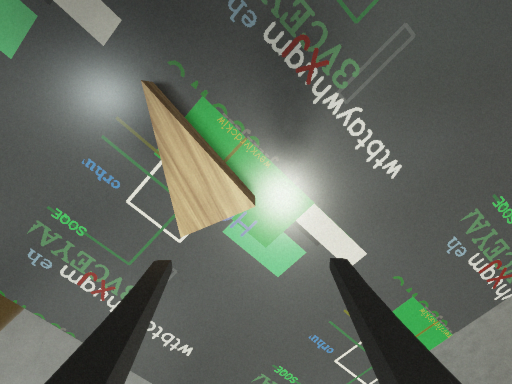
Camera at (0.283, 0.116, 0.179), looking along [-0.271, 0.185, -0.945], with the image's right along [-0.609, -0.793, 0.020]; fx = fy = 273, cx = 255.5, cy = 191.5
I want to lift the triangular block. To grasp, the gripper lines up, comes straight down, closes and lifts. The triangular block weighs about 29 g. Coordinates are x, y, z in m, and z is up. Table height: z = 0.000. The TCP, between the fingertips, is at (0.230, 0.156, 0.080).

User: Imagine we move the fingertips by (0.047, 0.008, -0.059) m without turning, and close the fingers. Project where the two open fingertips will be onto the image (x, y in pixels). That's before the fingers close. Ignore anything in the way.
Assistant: (134, 159) and (248, 159)

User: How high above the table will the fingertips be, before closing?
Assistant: 0.021 m

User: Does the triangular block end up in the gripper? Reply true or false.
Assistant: false
